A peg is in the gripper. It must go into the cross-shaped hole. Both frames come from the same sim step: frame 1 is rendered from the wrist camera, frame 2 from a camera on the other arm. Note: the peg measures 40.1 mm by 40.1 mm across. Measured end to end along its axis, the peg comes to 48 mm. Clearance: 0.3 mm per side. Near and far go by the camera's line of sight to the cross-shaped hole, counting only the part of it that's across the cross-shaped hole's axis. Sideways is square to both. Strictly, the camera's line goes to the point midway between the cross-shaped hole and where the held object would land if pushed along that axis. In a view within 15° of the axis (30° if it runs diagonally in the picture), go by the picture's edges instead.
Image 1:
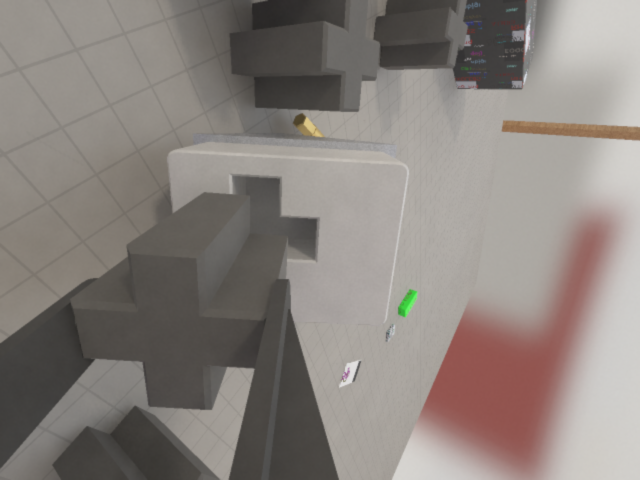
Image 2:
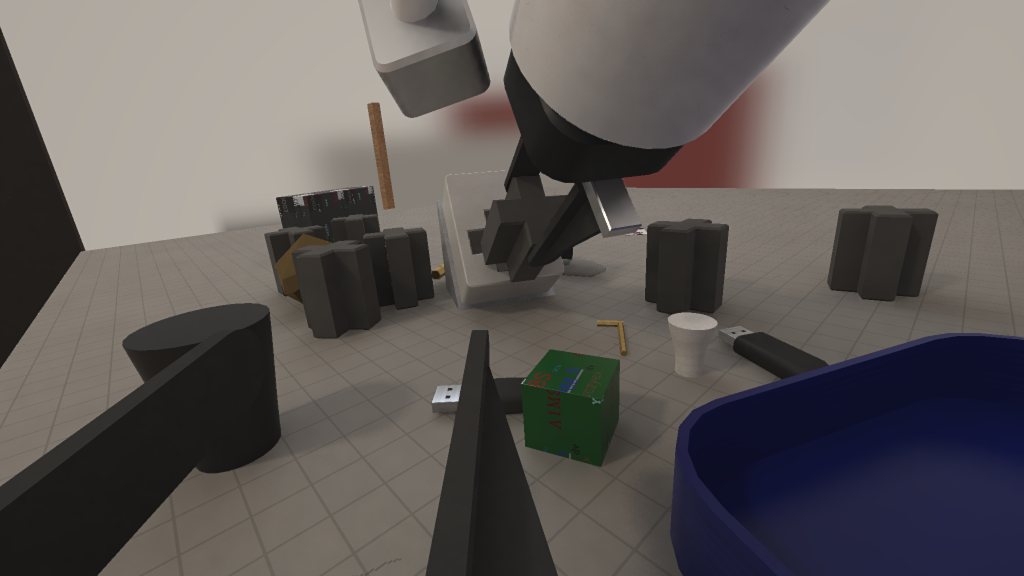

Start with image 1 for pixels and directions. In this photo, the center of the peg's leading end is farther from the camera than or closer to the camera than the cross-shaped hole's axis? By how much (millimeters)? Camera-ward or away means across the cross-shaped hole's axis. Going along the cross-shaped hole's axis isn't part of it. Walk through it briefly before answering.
Image 1: leading end at (229, 250), cross-shaped hole at (256, 237)
Image 2: leading end at (515, 251), cross-shaped hole at (503, 238)
Let g be the gap along the axis, d the offset away from image 1's camera, and s the offset to the right in image 1
s ≈ -5.7 mm
In image 1 it looks 7.9 mm out along the axis: 0.38 g + 0.92 d + 0.06 s = 7.9
In image 2 it looks -4.4 mm out along the axis: 0.49 g + 0.06 d + 0.87 s = -4.4
Solving: g = 0.0 mm, d = 8.9 mm
Answer: farther, 8.9 mm

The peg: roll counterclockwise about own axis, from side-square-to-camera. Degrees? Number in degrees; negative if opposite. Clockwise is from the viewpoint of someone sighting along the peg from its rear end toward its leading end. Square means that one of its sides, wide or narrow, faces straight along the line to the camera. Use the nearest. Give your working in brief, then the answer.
Across its leading end, its midline runs from (173, 246) to (284, 254)
Square to the camera, that would run from (179, 220) to (275, 278)
So it's rolled about 30° counterclockwise
Answer: 30

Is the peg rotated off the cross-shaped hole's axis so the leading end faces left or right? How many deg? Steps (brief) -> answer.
Leading end at (229, 250)
30 mm back along its center line: (200, 294)
If it were straight, that would be at (200, 294)
The difference has a component of 0.0 px left
At about 3.97 px/mm, that's 0.0 / 3.97 = 0.0 mm
Its rear end leans asin(0.0 / 30) = 0° that way
Answer: 0°

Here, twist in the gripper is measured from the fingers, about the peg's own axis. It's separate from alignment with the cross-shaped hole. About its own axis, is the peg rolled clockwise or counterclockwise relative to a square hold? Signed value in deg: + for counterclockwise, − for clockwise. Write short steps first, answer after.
Across its leading end, its midline runs from (173, 246) to (284, 254)
Square in the fingers, that would run from (174, 250) to (284, 250)
So it's rolled about 4° clockwise
Answer: -4

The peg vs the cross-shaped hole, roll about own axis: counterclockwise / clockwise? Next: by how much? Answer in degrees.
clockwise, 1°

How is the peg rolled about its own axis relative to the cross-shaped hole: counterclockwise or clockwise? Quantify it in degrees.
clockwise, 1°
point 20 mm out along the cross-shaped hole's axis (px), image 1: (244, 262)
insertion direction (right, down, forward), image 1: [0.00, -0.36, 0.93]
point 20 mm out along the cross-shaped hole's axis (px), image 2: (510, 222)
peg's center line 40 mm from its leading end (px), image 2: (531, 217)
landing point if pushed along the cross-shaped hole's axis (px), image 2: (515, 251)
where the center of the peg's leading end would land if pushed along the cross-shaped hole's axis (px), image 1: (229, 250)

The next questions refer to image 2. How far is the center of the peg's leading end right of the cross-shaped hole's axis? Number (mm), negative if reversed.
9.5
